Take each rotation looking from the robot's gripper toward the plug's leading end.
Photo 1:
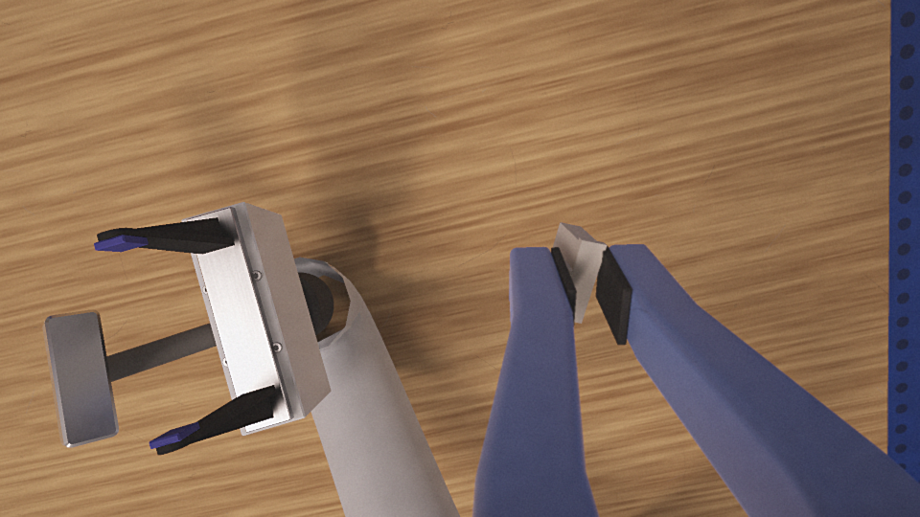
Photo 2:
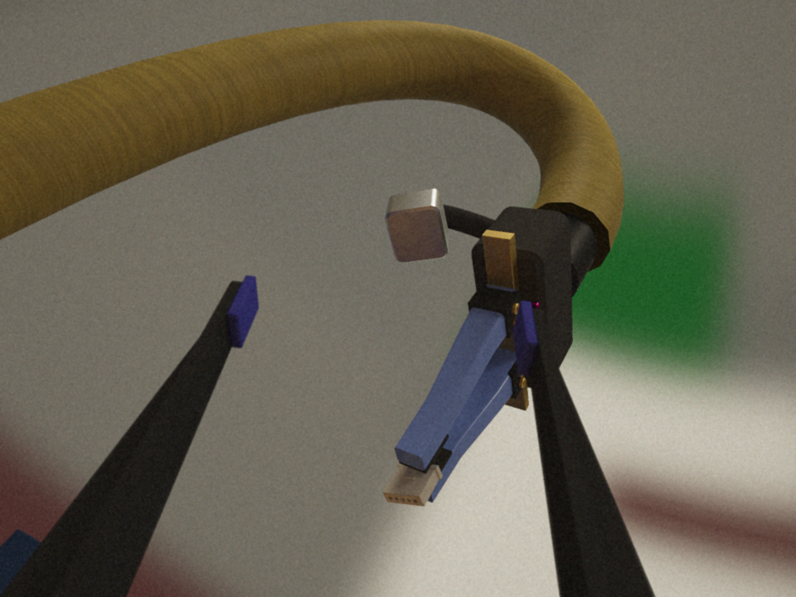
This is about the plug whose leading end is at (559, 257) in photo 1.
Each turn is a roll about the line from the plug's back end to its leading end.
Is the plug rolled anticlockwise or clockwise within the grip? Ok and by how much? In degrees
clockwise, 15°
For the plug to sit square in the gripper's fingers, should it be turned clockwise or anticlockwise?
anticlockwise
